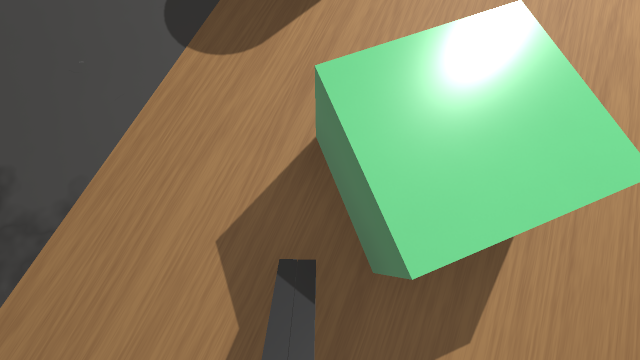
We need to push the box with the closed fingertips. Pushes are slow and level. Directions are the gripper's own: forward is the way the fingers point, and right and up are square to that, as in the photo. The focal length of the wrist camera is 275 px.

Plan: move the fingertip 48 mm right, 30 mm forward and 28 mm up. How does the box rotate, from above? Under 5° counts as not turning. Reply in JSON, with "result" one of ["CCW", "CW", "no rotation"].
{"result": "no rotation"}

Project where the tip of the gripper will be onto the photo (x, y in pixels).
[386, 198]
